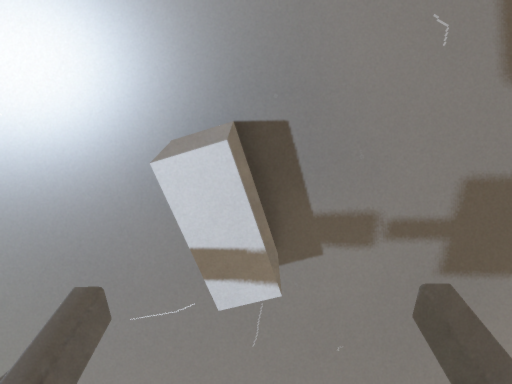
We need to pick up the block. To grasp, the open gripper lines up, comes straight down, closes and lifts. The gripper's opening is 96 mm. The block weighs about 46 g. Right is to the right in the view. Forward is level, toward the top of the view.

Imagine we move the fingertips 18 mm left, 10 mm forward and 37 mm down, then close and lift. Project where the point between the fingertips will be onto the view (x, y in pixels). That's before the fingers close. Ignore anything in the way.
(217, 216)

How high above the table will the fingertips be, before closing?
13 mm

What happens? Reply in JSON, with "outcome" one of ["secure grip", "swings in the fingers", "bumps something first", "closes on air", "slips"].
{"outcome": "secure grip"}

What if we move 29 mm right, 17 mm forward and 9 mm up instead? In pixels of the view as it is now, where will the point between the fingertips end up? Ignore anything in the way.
(370, 277)
